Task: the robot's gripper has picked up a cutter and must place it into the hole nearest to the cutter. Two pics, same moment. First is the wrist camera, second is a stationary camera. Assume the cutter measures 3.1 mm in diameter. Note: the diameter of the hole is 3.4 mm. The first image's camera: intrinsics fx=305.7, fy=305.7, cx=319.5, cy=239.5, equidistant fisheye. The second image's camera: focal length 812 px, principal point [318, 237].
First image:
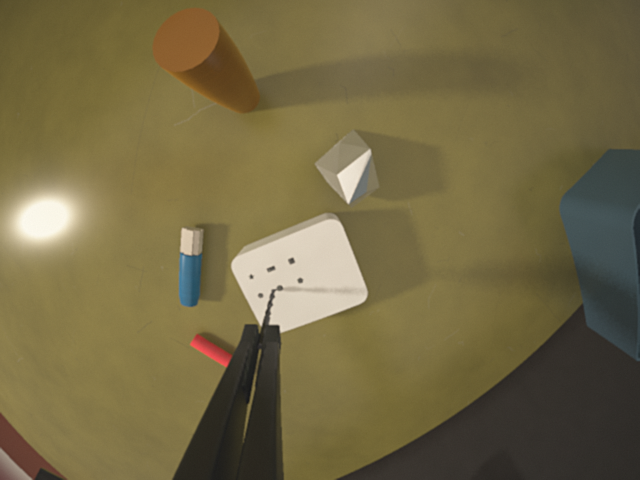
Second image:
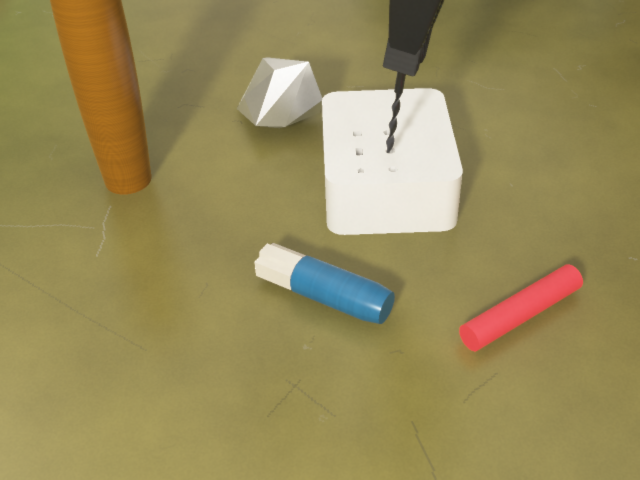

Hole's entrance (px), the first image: [280, 288]
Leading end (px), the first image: [274, 290]
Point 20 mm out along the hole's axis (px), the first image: [276, 303]
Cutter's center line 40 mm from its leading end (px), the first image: [262, 335]
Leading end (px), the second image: [388, 150]
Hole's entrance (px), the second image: [390, 150]
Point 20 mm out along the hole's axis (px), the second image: [391, 105]
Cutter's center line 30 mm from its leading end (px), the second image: [399, 83]
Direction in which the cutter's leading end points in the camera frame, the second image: [-0.07, 0.71, 0.70]
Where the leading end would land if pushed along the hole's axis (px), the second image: [388, 155]
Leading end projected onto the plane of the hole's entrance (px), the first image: [274, 288]
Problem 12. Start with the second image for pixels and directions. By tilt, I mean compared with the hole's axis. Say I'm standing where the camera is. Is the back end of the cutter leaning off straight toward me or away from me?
Toward
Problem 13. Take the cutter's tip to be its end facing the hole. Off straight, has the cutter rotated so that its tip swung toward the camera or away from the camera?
Away from the camera
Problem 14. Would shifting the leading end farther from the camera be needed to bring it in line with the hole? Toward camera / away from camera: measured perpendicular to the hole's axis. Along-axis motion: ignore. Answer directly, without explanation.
Yes
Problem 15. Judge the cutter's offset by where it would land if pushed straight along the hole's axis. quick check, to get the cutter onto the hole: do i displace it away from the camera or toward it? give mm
away from the camera, 3 mm
